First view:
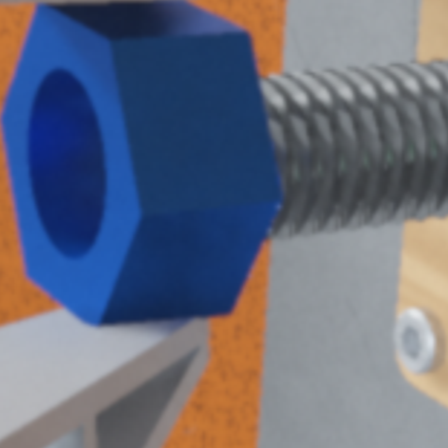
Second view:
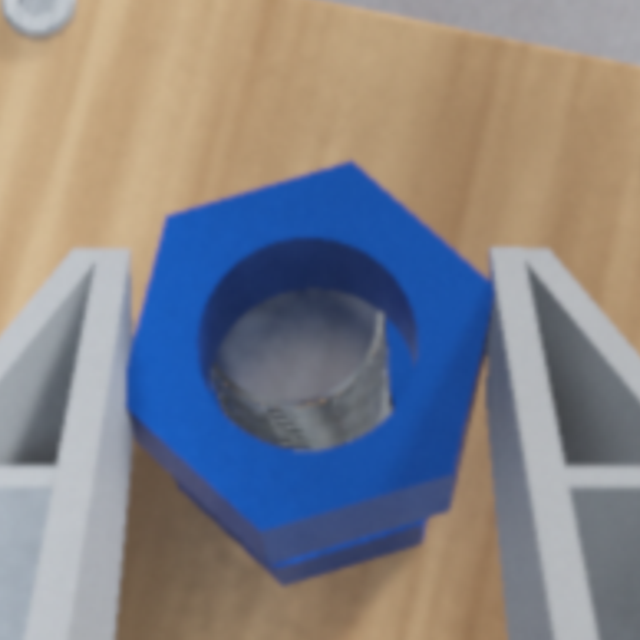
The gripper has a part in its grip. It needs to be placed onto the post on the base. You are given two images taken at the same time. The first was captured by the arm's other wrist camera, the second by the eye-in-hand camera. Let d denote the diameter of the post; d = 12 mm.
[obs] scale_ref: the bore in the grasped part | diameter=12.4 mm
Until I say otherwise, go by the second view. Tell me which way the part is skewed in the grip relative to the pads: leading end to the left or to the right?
Right
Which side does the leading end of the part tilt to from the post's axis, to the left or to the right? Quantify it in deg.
0 degrees
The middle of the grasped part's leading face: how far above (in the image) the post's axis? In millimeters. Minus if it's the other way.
-5.2
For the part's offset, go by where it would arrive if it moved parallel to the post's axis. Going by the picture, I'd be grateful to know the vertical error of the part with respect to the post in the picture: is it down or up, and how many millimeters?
Down, 5.2 mm
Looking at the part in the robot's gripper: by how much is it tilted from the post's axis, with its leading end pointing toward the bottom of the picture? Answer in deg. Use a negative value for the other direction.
3
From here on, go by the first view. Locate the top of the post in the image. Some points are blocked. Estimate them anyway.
(199, 165)
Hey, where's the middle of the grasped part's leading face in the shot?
(204, 150)
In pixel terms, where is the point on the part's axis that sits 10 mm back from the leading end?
(68, 163)
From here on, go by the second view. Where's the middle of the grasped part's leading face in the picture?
(313, 388)
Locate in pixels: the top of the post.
(289, 313)
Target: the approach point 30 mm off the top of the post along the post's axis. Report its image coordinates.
(260, 172)
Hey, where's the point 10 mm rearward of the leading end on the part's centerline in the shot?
(307, 343)
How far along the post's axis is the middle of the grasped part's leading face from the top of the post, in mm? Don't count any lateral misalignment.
2.5 mm
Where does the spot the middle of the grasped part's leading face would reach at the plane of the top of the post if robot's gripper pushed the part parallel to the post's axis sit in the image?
(314, 397)
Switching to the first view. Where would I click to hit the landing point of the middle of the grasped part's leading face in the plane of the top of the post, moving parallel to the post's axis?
(237, 146)
